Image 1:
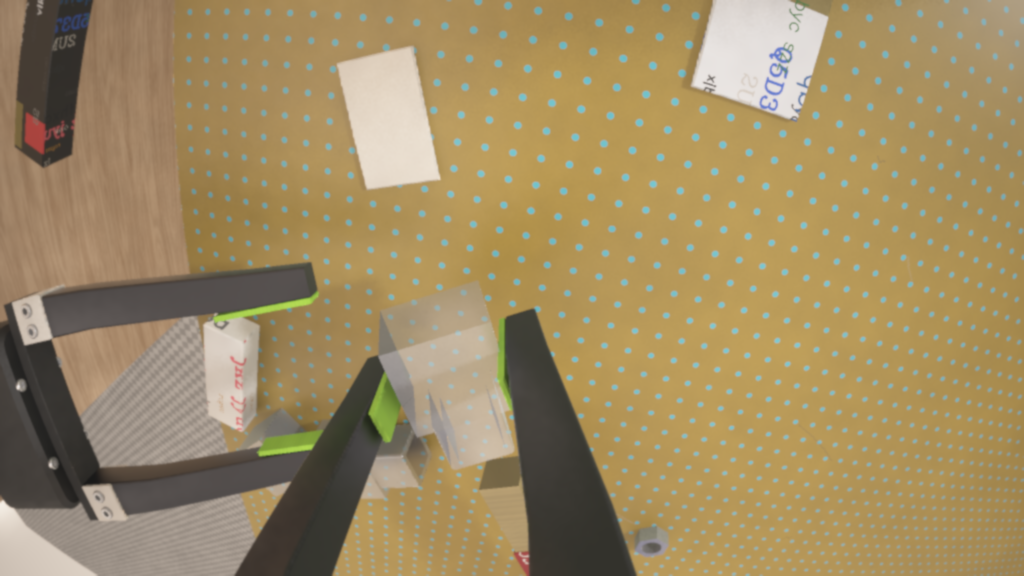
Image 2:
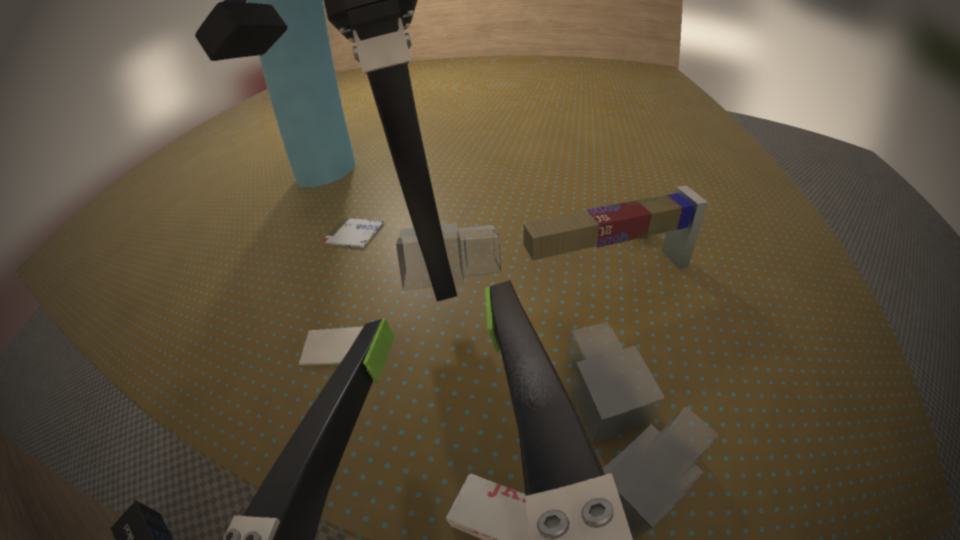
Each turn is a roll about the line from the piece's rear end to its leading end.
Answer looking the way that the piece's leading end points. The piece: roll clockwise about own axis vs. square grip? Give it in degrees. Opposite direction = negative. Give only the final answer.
-8.2
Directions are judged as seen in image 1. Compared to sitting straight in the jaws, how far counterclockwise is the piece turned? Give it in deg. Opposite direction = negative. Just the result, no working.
8.2
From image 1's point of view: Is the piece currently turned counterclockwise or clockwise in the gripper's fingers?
counterclockwise
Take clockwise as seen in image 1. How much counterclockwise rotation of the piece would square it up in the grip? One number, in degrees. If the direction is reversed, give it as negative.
-8.2
